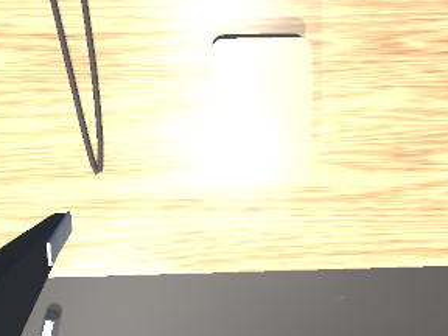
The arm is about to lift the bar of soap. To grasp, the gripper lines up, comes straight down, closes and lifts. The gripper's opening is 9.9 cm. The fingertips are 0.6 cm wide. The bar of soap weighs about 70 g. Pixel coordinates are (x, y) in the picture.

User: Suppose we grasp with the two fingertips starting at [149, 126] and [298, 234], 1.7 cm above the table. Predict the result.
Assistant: It slips out as the fingers close.
